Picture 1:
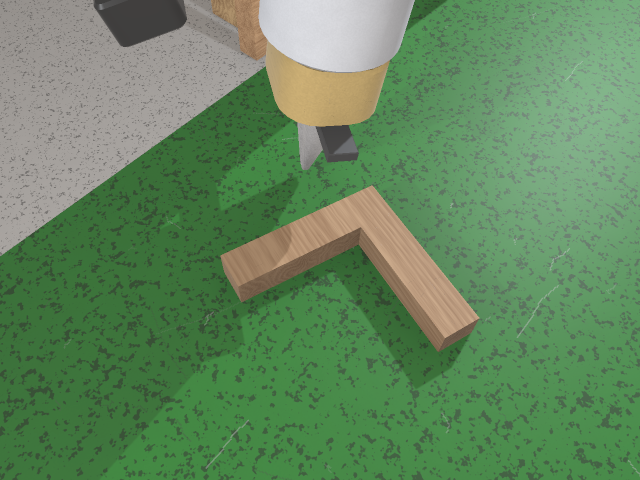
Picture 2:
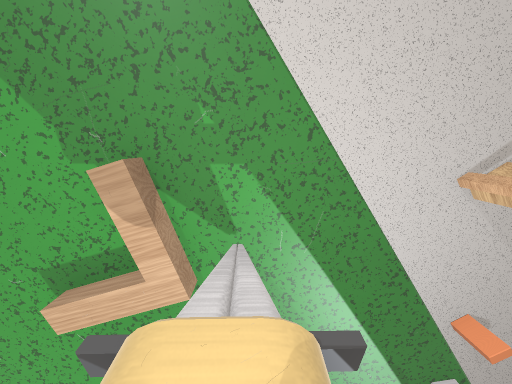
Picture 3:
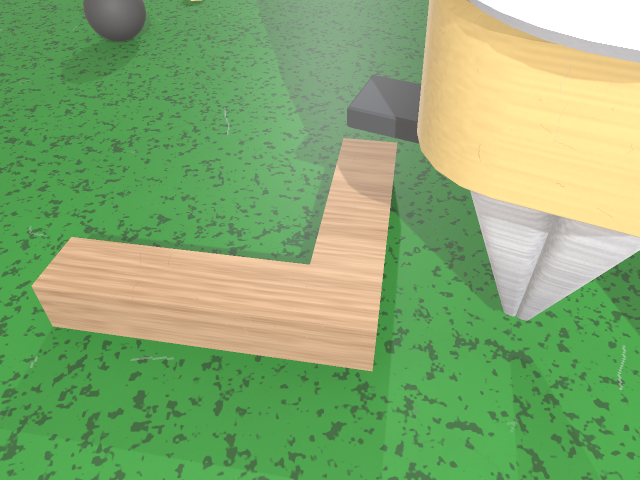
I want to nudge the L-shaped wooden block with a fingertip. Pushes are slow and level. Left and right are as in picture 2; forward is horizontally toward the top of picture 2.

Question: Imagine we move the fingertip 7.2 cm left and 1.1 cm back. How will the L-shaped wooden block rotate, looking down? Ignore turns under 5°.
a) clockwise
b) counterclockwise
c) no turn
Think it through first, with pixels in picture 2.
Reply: The push goes from [237, 245] to [138, 261].
In picture 2, it goes mostly left.
The center of mass is at [132, 264].
The push's line passes through the center of mass.
Pushing left, through the center of mass, slides it with almost no turn.
Answer: c

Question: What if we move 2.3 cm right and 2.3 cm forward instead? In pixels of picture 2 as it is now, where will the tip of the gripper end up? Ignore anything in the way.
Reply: [270, 214]

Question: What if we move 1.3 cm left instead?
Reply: [219, 246]

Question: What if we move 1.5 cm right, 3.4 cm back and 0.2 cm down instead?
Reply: [258, 283]
